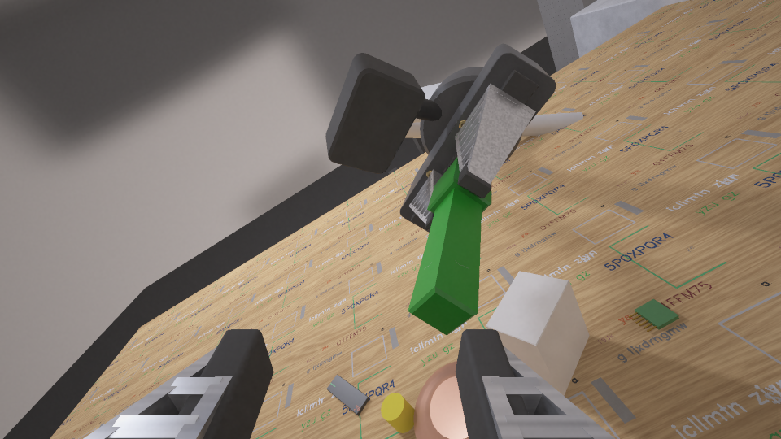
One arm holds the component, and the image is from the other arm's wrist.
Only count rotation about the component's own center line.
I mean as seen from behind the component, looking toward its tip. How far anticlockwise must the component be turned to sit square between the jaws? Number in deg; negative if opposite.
-3
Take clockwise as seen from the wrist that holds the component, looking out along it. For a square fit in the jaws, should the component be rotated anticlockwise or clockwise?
Clockwise
